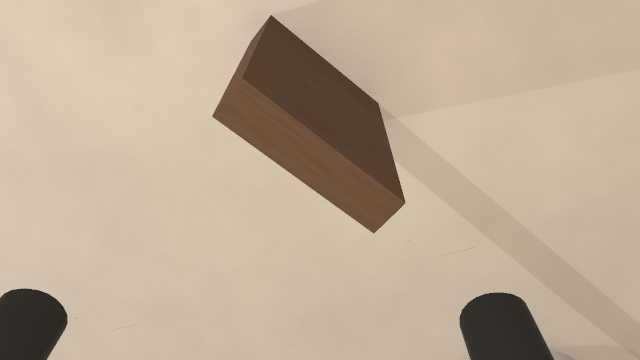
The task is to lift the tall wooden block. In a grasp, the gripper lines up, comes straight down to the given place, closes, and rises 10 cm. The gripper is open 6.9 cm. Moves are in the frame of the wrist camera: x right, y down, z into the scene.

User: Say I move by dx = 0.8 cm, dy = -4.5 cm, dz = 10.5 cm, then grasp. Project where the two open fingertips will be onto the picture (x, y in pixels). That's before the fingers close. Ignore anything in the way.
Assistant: (221, 122) and (407, 124)

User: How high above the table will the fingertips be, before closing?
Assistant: 7.0 cm

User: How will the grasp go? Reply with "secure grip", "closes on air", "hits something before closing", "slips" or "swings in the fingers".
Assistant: slips
